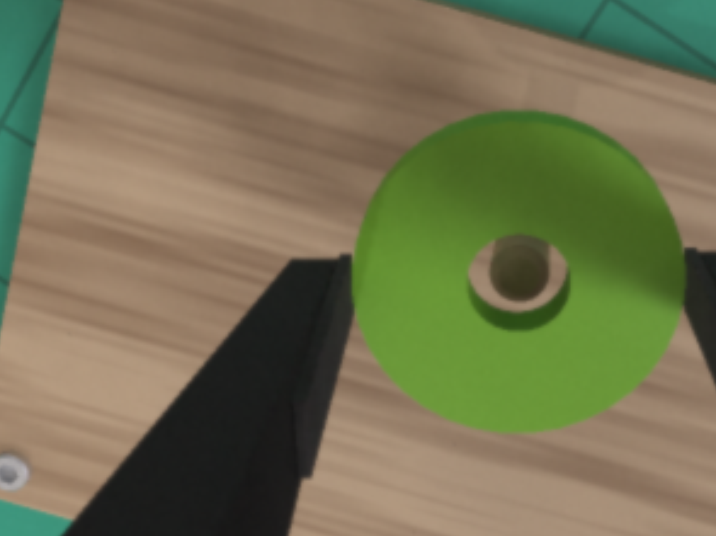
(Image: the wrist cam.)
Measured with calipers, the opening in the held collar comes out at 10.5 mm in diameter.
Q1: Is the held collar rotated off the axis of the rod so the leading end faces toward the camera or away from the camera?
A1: Toward
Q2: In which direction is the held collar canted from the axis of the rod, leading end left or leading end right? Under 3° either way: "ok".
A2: Left
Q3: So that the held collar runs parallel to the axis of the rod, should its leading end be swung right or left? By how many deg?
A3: Right, 4.1°
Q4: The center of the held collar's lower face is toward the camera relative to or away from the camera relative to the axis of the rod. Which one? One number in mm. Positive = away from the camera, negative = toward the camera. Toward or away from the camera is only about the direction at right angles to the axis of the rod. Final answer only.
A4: -2.4
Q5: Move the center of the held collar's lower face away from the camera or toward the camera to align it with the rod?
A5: Away
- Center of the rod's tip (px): [518, 276]
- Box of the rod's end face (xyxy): [498, 257, 538, 295]
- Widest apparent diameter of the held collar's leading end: 320 px
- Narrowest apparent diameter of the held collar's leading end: 298 px
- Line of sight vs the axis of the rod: 18.5°
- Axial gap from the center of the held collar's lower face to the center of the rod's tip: 3.3 mm
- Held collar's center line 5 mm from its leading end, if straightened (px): [515, 280]
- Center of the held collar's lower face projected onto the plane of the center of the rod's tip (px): [518, 255]
